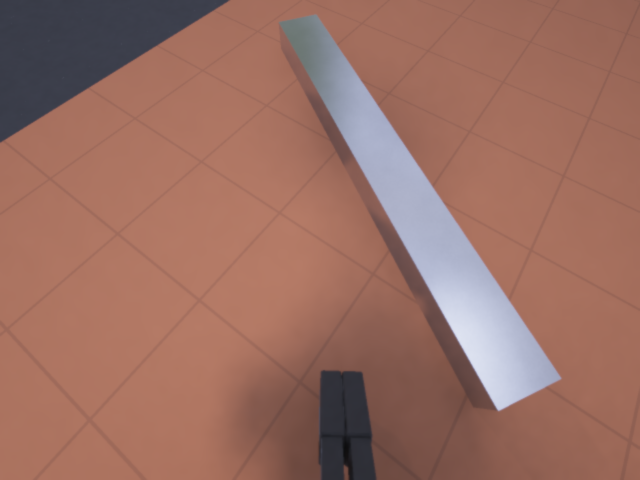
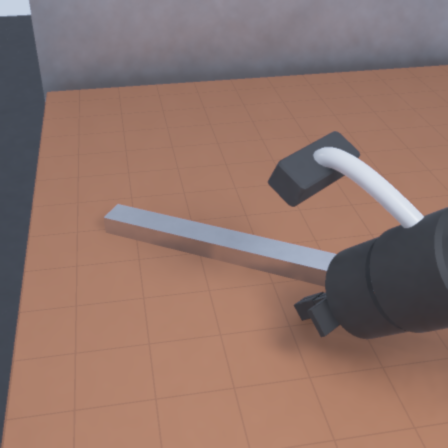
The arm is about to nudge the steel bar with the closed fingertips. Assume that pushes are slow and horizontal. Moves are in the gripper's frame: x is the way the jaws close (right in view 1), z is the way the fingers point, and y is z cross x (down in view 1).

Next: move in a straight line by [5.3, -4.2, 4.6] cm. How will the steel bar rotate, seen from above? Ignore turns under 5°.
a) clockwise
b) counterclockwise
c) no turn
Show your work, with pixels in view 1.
The push goes from [340, 385] to [452, 244].
In view 1, it goes mostly up.
The center of mass is at [373, 157].
The push's line passes right of the center of mass.
Pushing up, right of the center of mass, turns it counterclockwise.
Answer: b

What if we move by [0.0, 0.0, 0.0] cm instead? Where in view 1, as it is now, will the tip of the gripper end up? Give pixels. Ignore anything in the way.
[340, 385]

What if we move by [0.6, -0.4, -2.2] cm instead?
[363, 433]
